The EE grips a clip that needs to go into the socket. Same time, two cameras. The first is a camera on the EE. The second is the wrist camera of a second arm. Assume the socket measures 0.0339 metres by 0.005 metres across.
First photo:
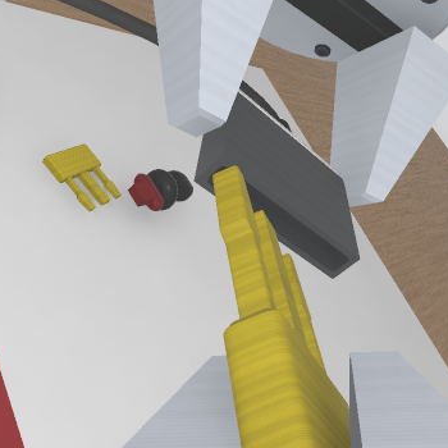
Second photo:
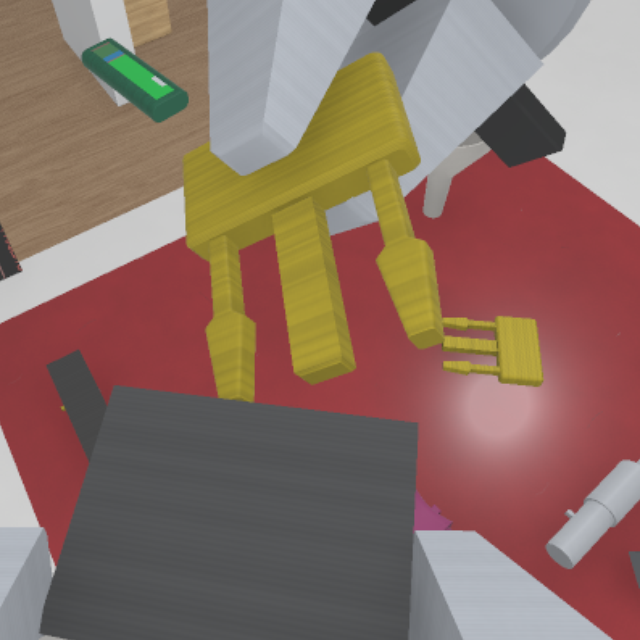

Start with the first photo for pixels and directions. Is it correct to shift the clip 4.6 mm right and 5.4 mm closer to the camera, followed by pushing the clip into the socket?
Not yet. That move goes the wrong way. Tilt the clip's rear end 12° left and 10° closer to the camera, pivoting on its leading end. Roll it 26° counterclockwise, as seen from its rear end. Shift the clip 4.6 mm right and 5.4 mm farther from the camera. Then guide it straight in.
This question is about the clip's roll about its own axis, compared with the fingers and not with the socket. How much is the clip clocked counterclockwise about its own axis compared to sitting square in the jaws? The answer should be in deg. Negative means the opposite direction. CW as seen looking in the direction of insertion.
+15
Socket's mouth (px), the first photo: (282, 222)
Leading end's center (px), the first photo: (257, 223)
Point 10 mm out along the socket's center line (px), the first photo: (284, 260)
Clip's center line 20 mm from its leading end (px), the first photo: (283, 325)
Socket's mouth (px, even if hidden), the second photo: (262, 415)
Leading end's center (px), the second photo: (325, 374)
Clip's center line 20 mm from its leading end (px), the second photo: (304, 246)
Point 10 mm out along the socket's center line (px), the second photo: (275, 344)
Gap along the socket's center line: 6.3 mm
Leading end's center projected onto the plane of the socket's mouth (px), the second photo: (319, 421)
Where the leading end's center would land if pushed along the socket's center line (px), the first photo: (257, 200)
